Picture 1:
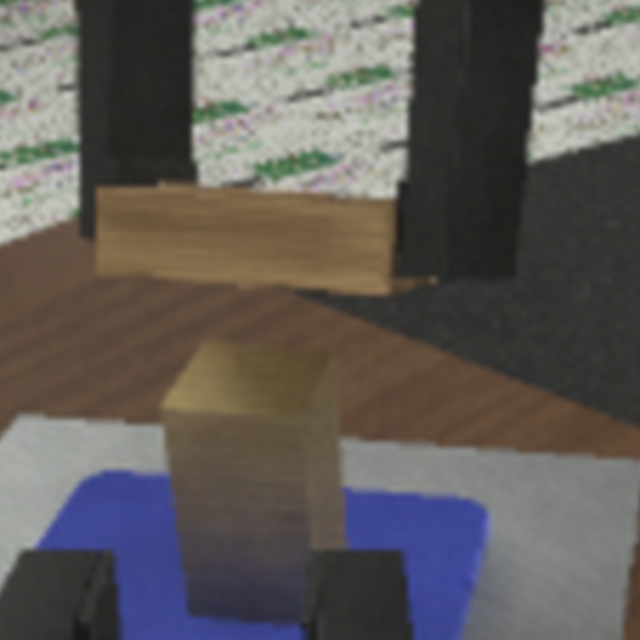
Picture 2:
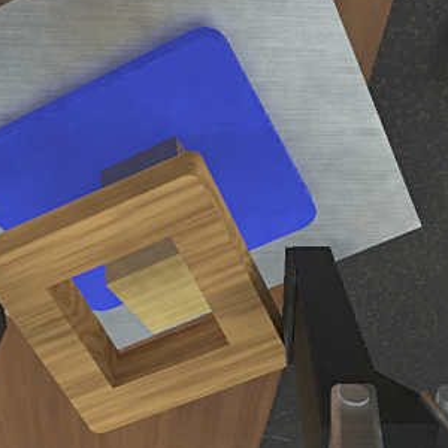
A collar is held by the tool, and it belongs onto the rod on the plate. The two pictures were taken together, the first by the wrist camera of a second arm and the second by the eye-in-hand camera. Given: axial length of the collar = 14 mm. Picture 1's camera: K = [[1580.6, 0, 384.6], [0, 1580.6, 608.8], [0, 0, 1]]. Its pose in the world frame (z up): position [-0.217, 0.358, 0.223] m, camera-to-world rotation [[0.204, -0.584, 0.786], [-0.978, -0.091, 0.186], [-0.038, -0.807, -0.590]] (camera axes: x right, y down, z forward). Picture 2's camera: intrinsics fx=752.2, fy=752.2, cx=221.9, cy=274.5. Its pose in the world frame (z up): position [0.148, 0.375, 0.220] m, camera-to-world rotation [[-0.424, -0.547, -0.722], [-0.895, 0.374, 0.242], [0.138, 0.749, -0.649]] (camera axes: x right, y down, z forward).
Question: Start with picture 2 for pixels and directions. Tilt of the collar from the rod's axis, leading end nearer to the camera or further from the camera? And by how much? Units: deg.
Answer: Further, 19 deg

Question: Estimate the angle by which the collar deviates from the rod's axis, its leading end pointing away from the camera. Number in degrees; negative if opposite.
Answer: 19

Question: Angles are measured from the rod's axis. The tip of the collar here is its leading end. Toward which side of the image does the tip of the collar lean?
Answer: Right

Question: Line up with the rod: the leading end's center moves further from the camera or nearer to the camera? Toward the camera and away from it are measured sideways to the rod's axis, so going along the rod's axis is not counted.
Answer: Further

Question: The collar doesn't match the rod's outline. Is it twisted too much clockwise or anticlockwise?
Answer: clockwise

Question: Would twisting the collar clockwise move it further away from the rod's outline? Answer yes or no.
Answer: Yes

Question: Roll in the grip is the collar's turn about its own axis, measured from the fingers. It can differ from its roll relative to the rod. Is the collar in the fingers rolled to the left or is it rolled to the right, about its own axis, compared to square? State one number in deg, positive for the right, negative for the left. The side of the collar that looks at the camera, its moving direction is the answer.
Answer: -25

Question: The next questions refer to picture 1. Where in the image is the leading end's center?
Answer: (281, 275)

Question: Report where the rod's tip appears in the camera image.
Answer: (249, 378)

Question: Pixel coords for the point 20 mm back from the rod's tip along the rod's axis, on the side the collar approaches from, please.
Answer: (239, 268)

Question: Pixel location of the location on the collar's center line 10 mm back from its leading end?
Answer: (284, 216)

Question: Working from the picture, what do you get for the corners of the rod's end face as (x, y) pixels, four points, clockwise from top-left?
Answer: (202, 342), (335, 350), (301, 417), (159, 407)

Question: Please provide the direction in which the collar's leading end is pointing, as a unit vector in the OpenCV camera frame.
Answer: [-0.06, 0.96, 0.28]

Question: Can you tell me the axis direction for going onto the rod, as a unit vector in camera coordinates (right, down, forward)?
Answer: [0.04, 0.81, 0.59]

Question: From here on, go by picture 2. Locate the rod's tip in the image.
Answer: (171, 293)

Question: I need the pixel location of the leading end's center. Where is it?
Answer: (145, 284)

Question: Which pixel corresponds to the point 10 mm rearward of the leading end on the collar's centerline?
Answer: (141, 308)

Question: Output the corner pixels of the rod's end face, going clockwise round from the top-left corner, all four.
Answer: (106, 285), (192, 247), (233, 300), (153, 333)

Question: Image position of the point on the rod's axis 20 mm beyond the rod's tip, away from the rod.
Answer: (179, 357)

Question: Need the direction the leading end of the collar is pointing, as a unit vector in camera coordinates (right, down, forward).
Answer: [0.00, -0.50, 0.87]

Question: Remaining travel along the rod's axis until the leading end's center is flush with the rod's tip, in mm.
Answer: 11 mm

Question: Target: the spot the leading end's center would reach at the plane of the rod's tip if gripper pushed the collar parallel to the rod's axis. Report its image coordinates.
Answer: (142, 250)

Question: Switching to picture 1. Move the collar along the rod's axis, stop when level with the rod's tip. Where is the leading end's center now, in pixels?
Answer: (286, 331)
